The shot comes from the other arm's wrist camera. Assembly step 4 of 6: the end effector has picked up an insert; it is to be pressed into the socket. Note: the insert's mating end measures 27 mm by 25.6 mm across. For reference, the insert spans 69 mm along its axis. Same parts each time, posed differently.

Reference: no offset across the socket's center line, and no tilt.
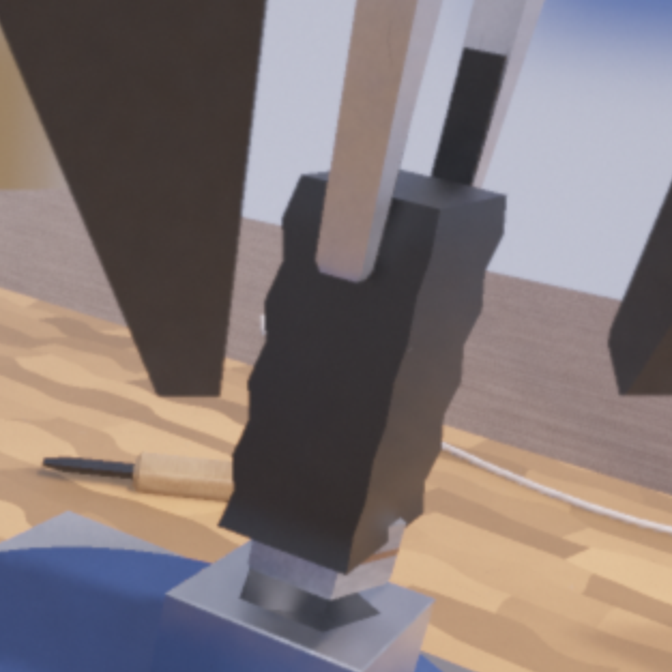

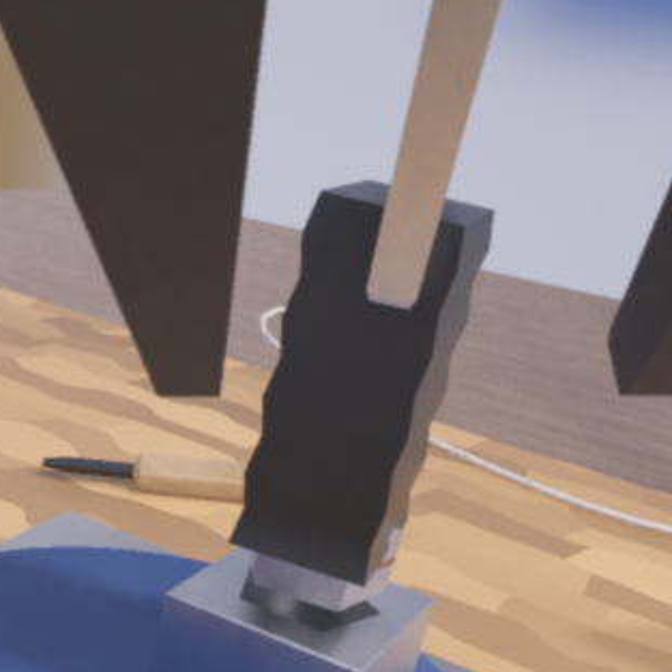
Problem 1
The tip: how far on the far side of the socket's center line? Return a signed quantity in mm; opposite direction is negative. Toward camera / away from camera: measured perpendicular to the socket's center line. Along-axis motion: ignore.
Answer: -0.1
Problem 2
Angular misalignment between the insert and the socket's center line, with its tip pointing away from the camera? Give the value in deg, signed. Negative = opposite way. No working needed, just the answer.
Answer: -2
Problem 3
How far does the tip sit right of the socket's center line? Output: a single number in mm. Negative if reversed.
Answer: 0.0
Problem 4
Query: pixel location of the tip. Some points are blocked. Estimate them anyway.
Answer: [309, 578]
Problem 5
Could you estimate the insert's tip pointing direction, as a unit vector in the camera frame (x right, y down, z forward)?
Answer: [-0.19, 0.89, 0.42]

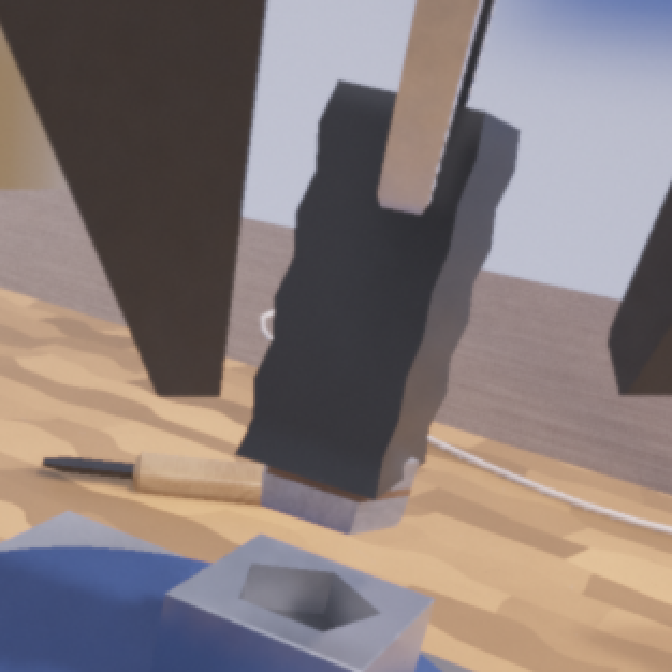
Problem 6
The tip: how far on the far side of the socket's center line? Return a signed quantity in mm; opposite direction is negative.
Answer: -2.7
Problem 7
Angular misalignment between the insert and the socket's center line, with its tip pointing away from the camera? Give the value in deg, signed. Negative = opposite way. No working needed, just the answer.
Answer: -6
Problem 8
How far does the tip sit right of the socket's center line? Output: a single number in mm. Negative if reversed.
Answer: -1.0
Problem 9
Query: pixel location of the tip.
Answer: [321, 509]
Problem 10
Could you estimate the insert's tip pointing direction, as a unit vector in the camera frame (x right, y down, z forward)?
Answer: [-0.21, 0.91, 0.36]

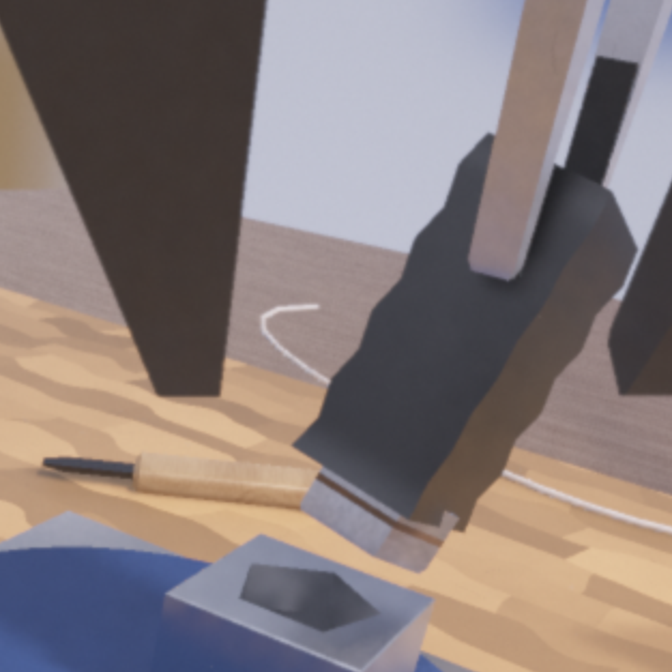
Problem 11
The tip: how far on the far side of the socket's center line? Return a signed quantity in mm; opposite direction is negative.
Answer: 3.0
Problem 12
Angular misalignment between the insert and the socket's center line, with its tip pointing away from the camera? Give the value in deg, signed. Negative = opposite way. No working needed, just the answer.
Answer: -14
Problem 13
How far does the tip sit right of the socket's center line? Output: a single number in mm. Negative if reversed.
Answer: 6.0
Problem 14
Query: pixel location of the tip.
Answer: [354, 536]
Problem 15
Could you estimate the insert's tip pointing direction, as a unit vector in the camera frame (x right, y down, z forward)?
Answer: [-0.49, 0.84, 0.25]

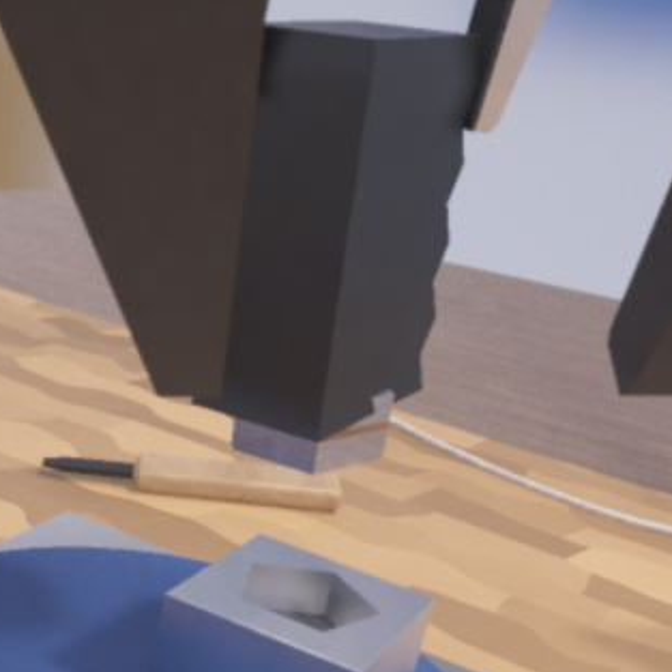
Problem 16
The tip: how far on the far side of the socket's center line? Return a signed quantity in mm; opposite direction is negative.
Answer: 1.9
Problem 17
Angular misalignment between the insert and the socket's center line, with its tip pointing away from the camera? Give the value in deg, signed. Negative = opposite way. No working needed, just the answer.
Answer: 2
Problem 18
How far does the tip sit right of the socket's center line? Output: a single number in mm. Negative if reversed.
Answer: -6.8
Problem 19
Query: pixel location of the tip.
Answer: [303, 446]
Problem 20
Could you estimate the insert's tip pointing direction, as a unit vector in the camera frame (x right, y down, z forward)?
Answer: [-0.07, 0.88, 0.47]

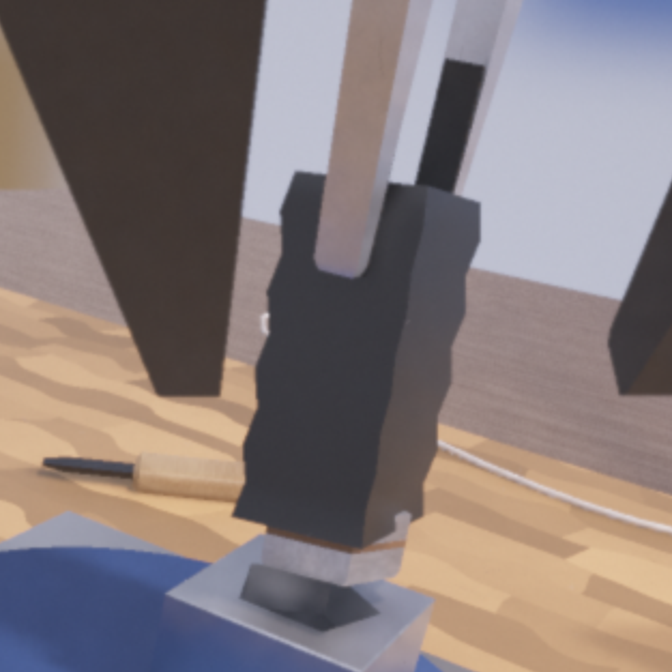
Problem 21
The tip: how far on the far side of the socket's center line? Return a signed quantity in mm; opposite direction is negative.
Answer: 6.0
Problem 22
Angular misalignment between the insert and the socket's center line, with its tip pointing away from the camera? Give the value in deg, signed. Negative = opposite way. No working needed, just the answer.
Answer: -9
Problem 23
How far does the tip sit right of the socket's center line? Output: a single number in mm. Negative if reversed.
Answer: 1.8
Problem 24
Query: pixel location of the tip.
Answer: [323, 565]
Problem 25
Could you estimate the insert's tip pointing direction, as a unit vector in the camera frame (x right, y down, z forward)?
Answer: [-0.13, 0.95, 0.29]

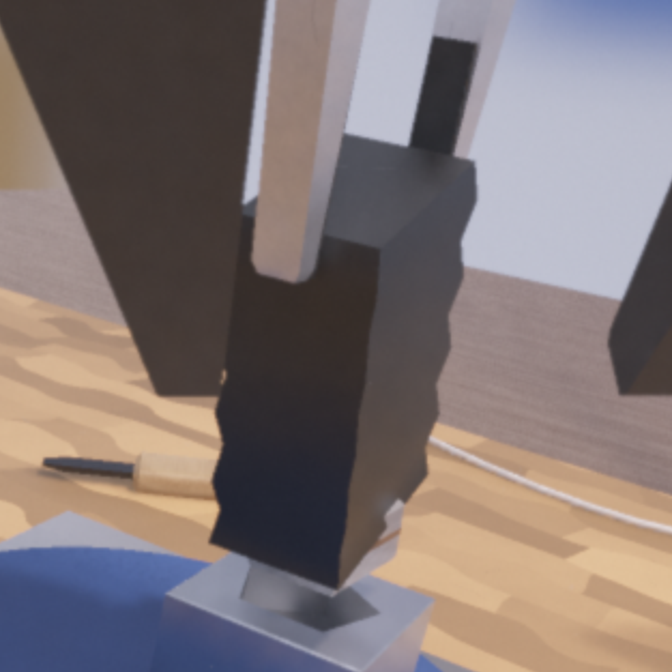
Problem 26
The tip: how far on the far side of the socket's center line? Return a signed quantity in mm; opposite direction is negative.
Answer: 0.0
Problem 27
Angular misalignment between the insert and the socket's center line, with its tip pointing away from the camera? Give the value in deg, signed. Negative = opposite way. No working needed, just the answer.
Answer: 15
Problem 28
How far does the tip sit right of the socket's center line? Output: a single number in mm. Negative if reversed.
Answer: 0.0
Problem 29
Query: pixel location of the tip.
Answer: [317, 549]
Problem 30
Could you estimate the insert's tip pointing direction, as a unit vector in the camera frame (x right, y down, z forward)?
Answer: [0.00, 0.76, 0.65]

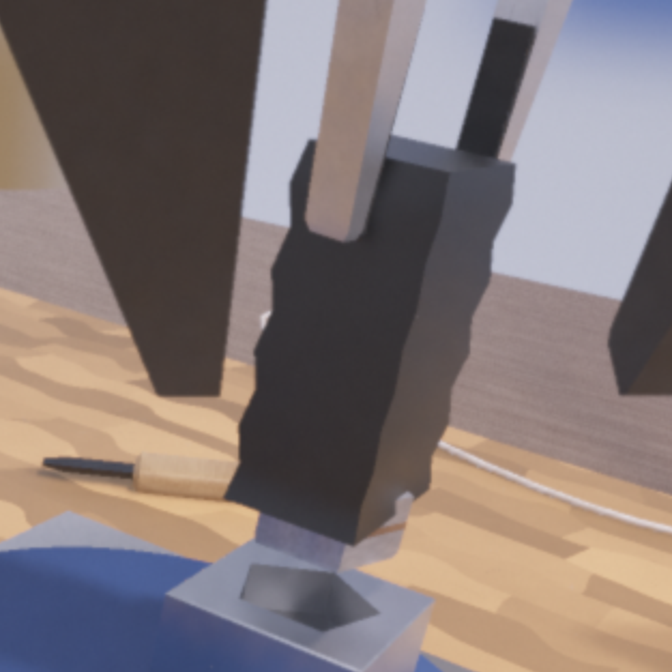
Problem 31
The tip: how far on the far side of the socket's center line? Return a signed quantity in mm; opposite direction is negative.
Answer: 0.0
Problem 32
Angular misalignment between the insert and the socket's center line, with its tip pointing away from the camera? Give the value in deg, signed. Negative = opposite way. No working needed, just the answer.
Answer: 0
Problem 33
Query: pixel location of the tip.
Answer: [319, 540]
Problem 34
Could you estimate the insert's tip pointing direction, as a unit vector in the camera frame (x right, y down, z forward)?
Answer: [-0.17, 0.88, 0.44]
